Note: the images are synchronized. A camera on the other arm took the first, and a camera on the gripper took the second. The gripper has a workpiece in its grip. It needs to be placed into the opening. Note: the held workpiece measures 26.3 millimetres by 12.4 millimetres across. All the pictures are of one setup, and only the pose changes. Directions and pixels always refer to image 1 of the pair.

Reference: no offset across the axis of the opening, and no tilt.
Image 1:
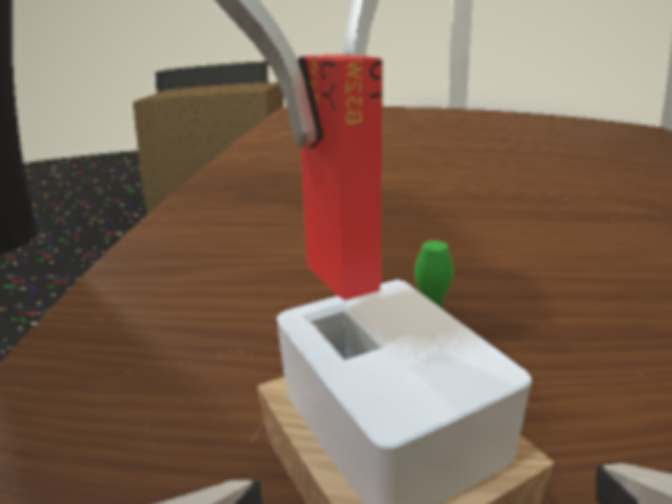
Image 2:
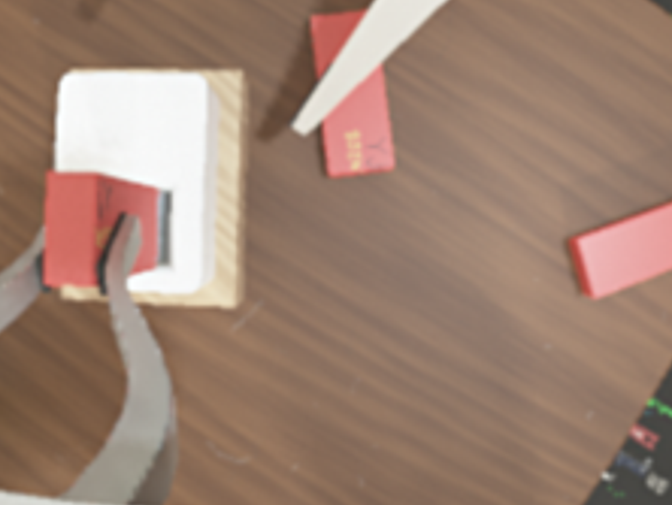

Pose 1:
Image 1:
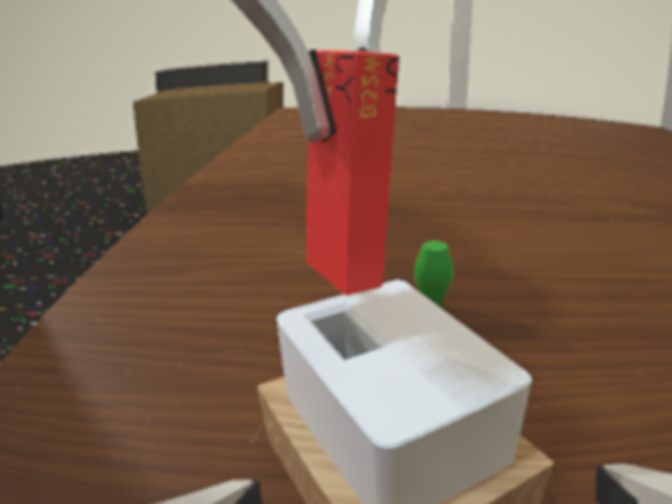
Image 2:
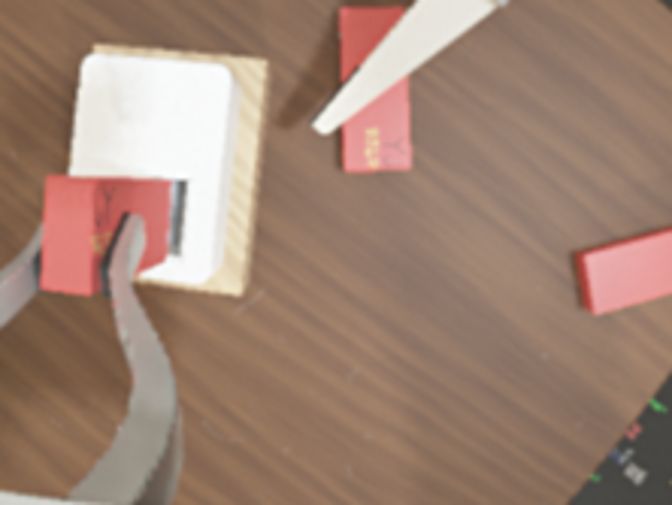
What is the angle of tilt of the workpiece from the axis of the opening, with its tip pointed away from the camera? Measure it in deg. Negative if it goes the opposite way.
-2
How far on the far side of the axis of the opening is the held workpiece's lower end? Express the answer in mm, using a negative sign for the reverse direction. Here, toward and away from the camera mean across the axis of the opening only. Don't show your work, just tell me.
-0.1
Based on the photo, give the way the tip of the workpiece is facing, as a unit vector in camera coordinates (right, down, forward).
[-0.09, 0.89, 0.44]
